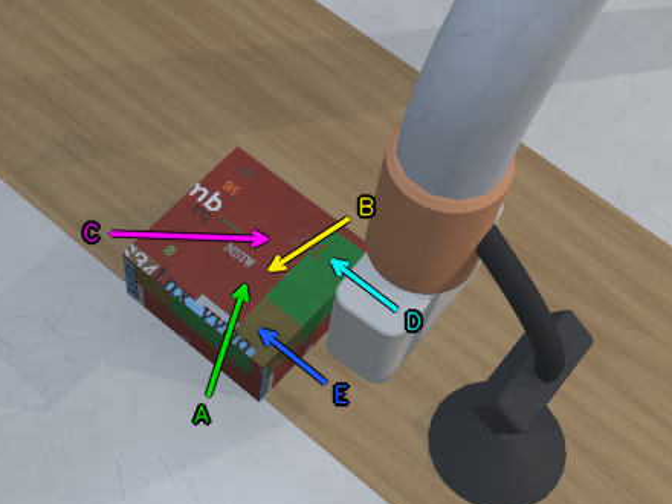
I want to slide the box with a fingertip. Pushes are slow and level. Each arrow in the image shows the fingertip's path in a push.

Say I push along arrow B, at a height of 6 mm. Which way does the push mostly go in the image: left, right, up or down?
left

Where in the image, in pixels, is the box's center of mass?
(248, 272)

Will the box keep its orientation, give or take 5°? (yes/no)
yes
